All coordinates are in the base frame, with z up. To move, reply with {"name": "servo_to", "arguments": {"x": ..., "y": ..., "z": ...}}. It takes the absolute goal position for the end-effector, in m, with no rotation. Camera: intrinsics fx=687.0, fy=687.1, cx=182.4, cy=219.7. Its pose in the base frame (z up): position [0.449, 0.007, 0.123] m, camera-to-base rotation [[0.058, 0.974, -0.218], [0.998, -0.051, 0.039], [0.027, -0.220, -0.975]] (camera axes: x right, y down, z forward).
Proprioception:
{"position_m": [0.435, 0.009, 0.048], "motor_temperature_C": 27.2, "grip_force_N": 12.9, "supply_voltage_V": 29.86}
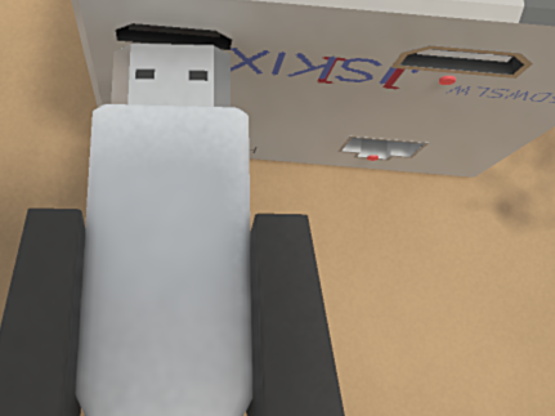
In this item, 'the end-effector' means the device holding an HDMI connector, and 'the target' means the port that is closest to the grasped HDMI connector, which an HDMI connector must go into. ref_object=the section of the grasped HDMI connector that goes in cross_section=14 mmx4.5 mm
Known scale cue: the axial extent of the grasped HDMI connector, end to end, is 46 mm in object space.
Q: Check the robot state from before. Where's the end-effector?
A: [0.435, 0.009, 0.048]

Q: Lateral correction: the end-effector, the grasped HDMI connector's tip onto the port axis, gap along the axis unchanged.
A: {"name": "servo_to", "arguments": {"x": 0.435, "y": 0.009, "z": 0.048}}
